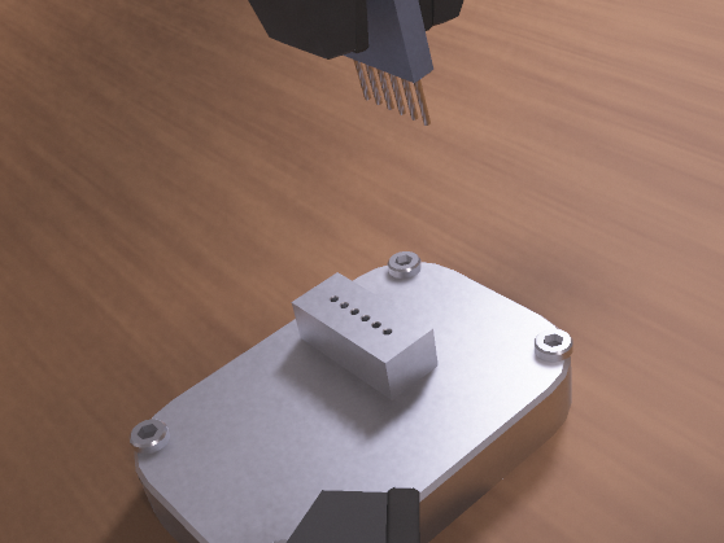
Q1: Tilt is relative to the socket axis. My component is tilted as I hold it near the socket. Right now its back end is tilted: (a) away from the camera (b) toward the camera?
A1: b
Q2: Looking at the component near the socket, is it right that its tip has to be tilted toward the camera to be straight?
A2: Yes
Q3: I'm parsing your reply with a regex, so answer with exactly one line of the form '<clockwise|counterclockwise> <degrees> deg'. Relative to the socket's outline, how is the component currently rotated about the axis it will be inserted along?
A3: clockwise 2 deg
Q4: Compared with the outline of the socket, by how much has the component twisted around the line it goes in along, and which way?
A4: Clockwise, 2°.
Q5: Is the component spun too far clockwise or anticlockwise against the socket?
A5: clockwise
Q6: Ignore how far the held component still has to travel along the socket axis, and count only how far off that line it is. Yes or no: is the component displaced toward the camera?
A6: No
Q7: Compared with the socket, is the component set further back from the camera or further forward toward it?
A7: Further back
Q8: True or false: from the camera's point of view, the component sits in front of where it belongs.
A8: False
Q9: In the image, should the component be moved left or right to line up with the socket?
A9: Left
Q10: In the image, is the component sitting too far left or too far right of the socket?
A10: Right
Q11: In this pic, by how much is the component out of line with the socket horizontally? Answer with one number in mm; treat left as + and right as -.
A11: -10.3 mm
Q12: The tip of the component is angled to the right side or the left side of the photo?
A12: It is angled to the right side.
